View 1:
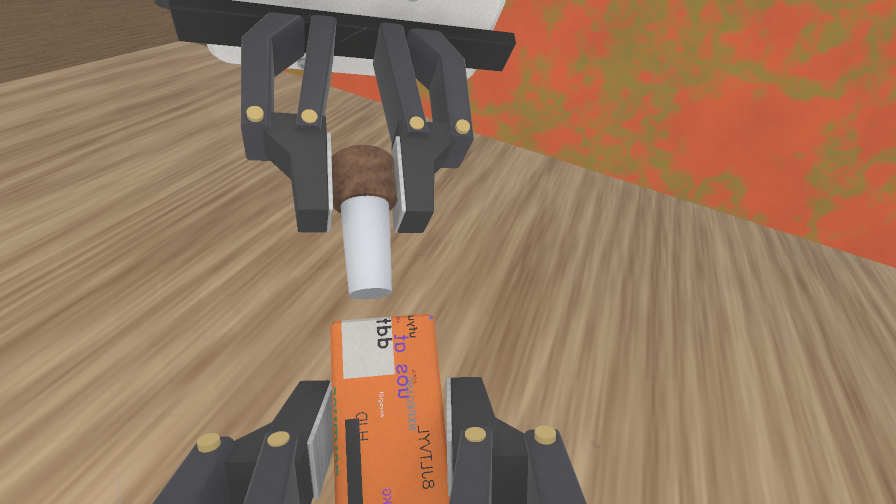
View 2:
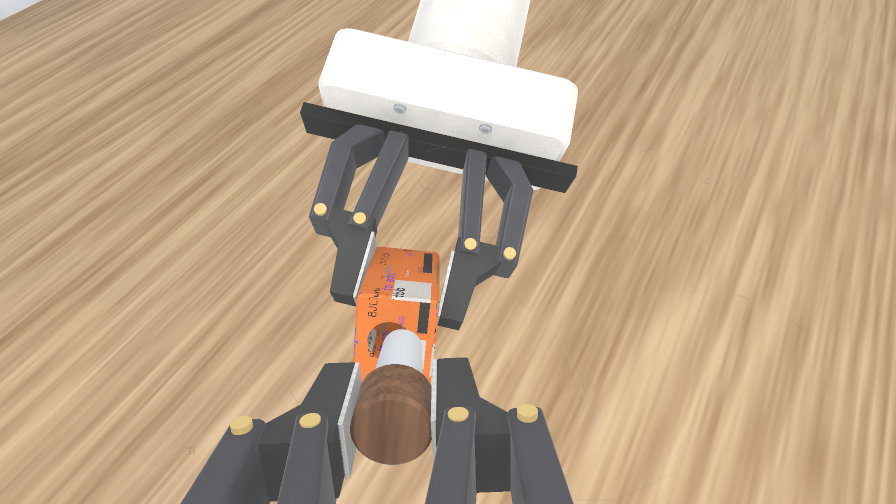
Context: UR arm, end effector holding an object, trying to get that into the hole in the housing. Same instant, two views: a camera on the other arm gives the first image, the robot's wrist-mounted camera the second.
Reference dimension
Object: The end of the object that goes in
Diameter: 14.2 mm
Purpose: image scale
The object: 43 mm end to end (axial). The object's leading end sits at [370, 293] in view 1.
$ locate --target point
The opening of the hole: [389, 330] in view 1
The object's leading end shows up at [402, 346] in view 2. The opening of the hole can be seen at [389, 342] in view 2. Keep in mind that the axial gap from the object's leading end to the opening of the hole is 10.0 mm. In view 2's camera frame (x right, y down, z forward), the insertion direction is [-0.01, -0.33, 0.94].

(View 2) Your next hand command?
Move the object 4.3 mm left and 4.6 mm away from the camera. Then slide it straight in.
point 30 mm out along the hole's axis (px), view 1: [382, 234]
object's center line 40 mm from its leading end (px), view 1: [362, 169]
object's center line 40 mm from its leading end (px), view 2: [392, 424]
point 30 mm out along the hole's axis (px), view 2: [380, 394]
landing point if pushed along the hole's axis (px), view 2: [404, 331]
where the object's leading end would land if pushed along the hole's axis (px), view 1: [372, 328]
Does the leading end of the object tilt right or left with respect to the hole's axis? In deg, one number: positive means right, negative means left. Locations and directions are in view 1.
0
